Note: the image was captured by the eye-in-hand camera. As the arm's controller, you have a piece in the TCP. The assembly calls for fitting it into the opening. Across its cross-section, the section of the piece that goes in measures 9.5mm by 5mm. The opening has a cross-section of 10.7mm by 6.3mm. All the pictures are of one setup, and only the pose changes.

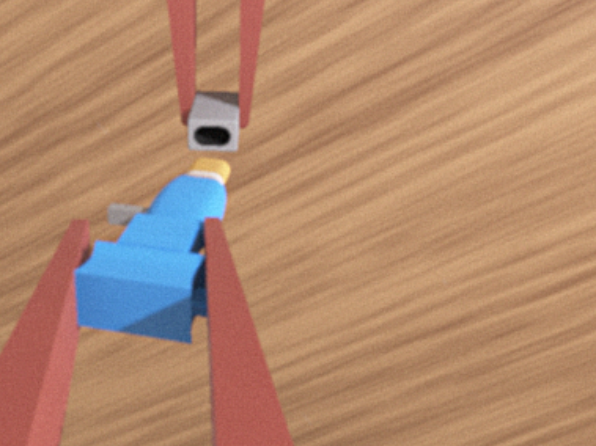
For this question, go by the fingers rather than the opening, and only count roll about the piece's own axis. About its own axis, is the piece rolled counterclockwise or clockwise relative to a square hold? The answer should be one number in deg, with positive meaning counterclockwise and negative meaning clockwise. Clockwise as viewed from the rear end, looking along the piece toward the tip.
0
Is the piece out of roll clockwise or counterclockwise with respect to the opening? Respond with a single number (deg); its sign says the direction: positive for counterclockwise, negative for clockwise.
0
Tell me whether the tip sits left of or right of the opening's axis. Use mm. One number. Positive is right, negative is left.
1.3
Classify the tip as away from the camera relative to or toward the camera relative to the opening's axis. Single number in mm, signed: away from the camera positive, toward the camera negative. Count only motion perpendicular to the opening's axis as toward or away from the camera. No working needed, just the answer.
-4.0

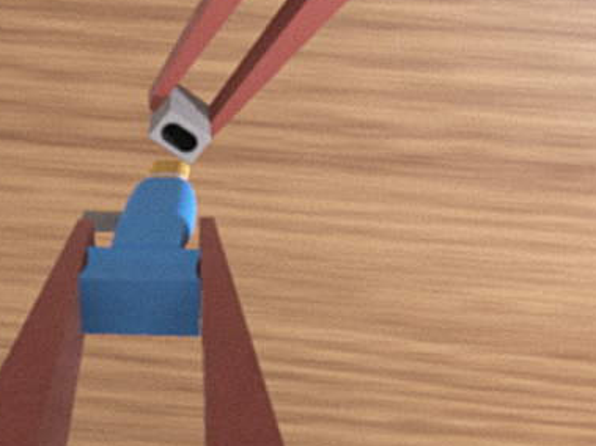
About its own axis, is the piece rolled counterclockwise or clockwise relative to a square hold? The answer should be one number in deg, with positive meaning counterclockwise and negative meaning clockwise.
0
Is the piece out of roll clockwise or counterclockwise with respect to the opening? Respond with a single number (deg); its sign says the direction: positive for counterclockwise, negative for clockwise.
37
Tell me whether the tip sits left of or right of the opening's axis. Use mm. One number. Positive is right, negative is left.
-2.2
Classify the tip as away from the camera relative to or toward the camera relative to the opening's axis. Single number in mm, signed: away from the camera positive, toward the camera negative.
3.1
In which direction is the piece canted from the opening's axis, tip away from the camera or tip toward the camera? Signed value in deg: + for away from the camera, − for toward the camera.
3

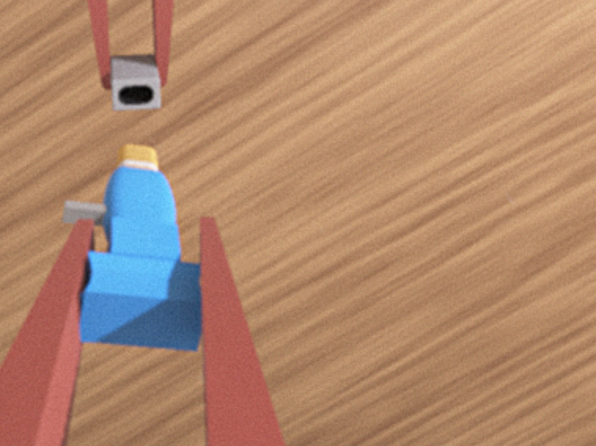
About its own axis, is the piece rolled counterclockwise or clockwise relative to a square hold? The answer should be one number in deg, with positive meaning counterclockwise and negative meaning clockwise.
-12
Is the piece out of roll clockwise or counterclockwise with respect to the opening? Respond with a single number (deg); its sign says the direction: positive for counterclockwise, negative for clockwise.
-11
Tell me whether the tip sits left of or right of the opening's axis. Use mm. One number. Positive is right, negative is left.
-1.7
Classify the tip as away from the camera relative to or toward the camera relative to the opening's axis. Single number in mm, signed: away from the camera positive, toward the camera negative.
0.7
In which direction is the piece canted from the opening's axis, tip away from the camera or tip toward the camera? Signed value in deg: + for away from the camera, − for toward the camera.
-4

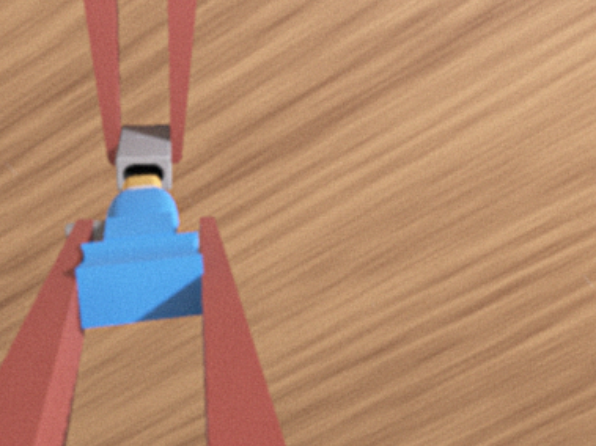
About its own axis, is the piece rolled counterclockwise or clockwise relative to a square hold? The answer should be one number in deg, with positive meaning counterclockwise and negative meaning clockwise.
4
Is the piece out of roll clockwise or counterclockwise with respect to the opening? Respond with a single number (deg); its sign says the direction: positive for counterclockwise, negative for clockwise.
4
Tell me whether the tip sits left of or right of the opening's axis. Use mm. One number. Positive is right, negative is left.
-0.3
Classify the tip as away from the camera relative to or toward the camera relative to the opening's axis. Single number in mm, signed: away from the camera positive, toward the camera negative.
0.0
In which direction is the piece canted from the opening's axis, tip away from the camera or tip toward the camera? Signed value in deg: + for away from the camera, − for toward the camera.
8

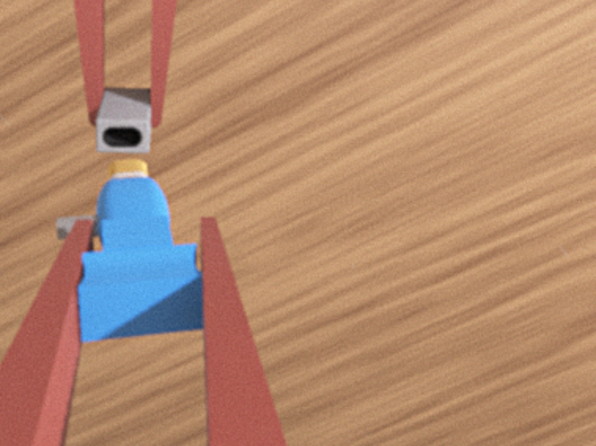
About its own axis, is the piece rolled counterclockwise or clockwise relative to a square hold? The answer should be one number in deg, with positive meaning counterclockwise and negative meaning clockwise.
0
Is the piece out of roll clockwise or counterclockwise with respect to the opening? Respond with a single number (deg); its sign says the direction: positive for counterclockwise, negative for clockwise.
2
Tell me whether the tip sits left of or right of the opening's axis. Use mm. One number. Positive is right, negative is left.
2.4
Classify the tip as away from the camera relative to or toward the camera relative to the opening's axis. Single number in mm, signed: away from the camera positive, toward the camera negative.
1.4
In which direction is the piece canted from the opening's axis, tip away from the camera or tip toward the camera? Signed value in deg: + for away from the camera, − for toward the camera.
5

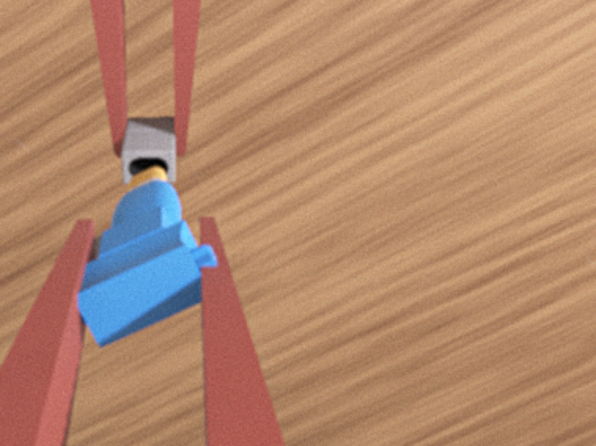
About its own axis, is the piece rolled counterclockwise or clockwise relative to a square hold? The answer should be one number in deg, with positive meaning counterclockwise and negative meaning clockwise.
24
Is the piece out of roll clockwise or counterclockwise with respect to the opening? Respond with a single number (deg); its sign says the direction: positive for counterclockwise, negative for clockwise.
24
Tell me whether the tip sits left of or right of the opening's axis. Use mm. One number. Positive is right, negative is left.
0.1
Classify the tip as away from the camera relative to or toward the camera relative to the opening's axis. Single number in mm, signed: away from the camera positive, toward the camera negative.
-2.6
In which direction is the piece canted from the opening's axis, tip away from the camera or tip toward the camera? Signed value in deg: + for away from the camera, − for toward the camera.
8

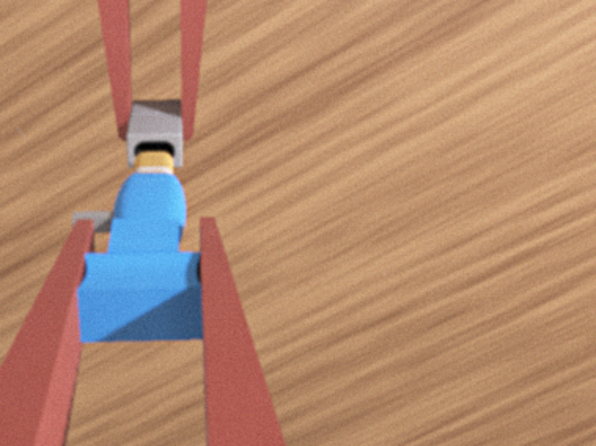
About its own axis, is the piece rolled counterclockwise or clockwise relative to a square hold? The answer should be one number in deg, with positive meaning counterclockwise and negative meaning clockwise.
0
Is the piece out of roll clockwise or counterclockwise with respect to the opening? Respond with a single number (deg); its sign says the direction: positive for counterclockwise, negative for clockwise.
0
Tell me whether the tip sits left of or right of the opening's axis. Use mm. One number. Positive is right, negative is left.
0.0
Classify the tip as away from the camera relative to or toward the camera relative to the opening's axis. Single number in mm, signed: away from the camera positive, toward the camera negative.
0.0
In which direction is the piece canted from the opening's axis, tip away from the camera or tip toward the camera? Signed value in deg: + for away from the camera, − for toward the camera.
0

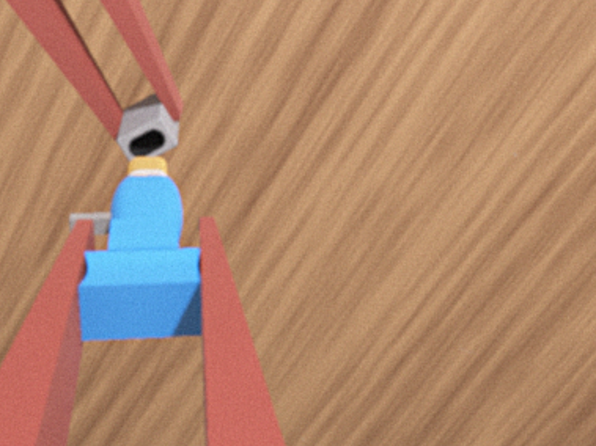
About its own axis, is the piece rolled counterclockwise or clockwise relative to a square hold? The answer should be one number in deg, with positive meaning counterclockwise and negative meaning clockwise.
0
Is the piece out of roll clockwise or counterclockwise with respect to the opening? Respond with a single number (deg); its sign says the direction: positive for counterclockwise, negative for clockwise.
-29
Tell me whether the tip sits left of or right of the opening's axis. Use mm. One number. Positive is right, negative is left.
1.0
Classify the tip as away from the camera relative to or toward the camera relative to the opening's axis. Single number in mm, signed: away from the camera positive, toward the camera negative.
-1.7
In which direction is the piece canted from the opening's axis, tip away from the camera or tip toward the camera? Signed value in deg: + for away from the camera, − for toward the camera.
1
